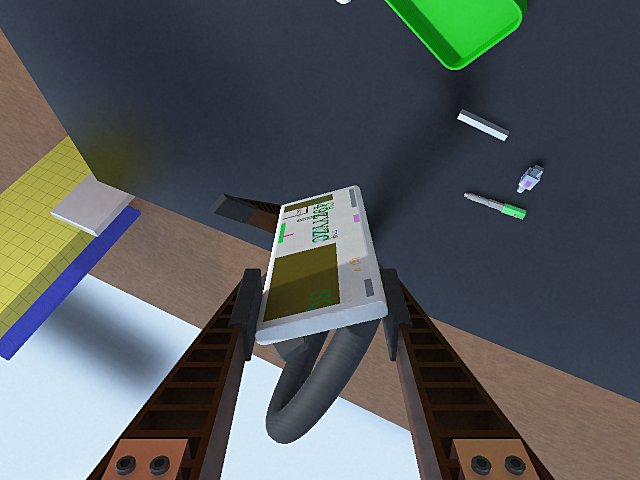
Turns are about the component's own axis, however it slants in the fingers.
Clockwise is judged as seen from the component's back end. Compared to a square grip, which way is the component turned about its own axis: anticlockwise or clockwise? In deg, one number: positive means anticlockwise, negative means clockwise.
+16.0
